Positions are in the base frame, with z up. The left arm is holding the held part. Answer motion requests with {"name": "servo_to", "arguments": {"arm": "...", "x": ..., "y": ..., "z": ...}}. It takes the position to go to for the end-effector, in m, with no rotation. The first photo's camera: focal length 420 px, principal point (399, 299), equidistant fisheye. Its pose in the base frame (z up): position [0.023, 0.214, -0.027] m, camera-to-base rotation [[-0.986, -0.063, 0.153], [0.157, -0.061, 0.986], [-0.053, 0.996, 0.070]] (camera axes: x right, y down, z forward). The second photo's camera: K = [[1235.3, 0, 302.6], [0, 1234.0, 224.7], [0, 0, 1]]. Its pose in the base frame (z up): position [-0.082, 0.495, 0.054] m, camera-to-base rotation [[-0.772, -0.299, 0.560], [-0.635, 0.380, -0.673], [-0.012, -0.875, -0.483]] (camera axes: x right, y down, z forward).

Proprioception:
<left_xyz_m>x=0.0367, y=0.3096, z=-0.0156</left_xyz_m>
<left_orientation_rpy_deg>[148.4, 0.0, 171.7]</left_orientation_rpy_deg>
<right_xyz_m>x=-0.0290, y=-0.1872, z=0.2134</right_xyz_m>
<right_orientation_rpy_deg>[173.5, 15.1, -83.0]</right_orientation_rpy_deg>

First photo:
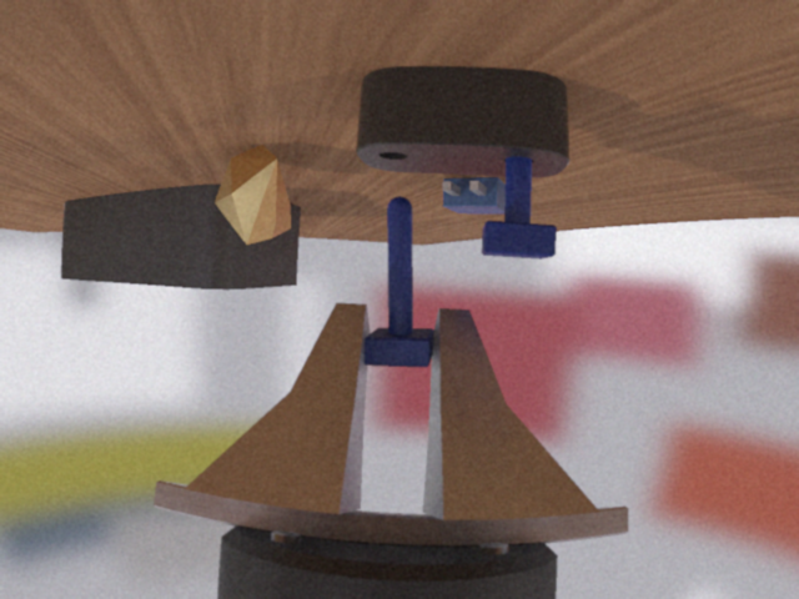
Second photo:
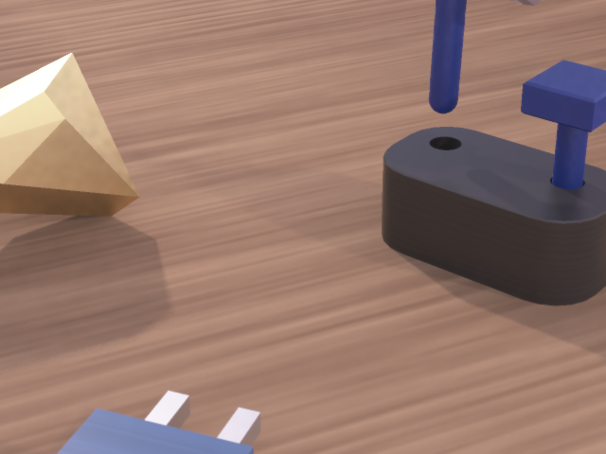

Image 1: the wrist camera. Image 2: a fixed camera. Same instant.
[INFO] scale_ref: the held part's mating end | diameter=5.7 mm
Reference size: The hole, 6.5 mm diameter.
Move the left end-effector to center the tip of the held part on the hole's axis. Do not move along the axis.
{"name": "servo_to", "arguments": {"arm": "left", "x": 0.0380, "y": 0.3058, "z": -0.0156}}
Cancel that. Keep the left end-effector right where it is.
{"name": "servo_to", "arguments": {"arm": "left", "x": 0.0367, "y": 0.3096, "z": -0.0156}}
